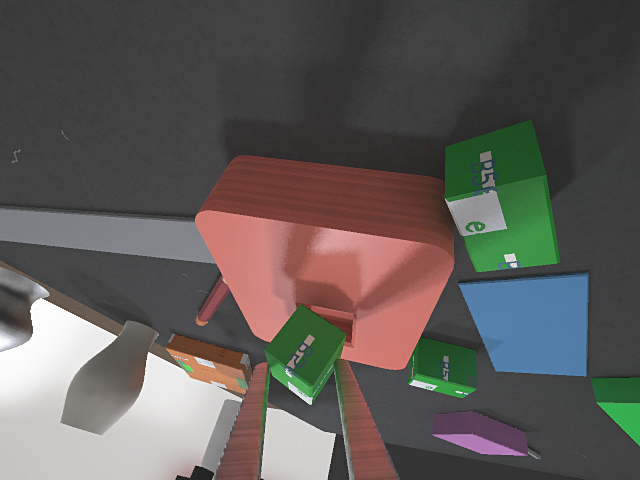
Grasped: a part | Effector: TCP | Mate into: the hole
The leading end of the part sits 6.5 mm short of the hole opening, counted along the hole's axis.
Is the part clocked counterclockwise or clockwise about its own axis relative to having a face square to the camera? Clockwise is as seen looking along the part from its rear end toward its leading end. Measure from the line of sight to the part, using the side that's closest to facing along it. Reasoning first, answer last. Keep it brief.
Across its leading end, its midline runs from [303, 320] to [342, 346]
Square to the camera, that would run from [304, 318] to [341, 347]
So it's rolled about 10° counterclockwise
=> Counterclockwise
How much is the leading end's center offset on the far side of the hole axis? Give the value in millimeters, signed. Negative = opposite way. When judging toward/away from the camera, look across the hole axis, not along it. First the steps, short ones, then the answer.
Leading end at [322, 333], hole at [327, 327]
Gap along the axis ≈ 6.5 mm
Pushed straight in, it lands at [326, 319]
Its miss has a component of 7.4 px towards the camera
Scale that way ≈ 0.91 px/mm
Offset = 7.4 / 0.91 = 8.1 mm
=> -8.1
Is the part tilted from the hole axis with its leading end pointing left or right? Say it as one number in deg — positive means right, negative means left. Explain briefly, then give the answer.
Leading end at [322, 333]
20 mm back along its center line: [293, 373]
If it were straight, that would be at [310, 381]
The difference has a component of 18.1 px left
At about 2.57 px/mm, that's 18.1 / 2.57 = 7.0 mm
Its rear end leans asin(7.0 / 20) = 20° that way, so its leading end points right
=> 20
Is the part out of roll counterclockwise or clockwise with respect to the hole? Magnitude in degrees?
5 deg clockwise
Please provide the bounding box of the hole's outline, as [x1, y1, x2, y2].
[299, 304, 352, 346]
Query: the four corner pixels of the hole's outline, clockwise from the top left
[299, 304], [352, 315], [350, 346], [306, 336]
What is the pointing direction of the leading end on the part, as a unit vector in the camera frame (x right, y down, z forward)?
[0.57, -0.65, 0.50]
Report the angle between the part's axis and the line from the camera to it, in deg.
72
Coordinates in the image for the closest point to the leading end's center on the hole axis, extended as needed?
[323, 340]
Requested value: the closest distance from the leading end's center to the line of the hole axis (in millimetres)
8.3
